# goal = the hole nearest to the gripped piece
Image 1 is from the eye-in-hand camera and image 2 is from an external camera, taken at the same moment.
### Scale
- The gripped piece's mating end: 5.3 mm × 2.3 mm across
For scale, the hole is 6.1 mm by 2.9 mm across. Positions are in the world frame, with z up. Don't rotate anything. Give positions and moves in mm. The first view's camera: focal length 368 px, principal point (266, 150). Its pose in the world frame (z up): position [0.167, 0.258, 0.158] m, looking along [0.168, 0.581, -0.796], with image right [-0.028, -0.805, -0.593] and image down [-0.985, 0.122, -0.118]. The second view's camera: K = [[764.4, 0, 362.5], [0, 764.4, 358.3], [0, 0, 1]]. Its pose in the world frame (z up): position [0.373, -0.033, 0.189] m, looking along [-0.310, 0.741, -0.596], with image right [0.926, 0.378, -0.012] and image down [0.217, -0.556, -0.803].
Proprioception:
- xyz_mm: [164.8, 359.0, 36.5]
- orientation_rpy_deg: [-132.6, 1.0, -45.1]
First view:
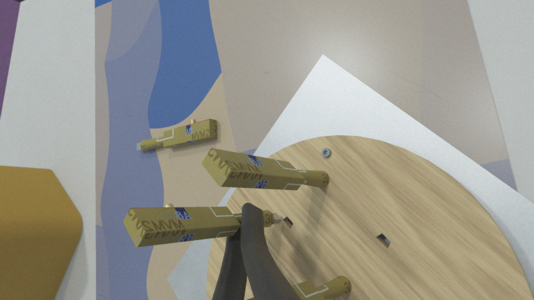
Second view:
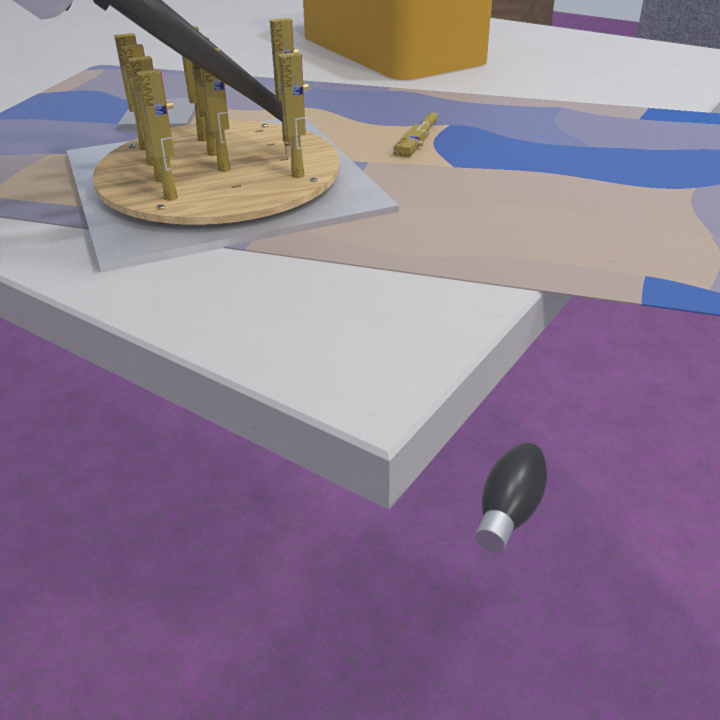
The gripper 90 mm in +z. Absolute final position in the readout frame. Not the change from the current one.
[164.8, 359.0, 126.5]
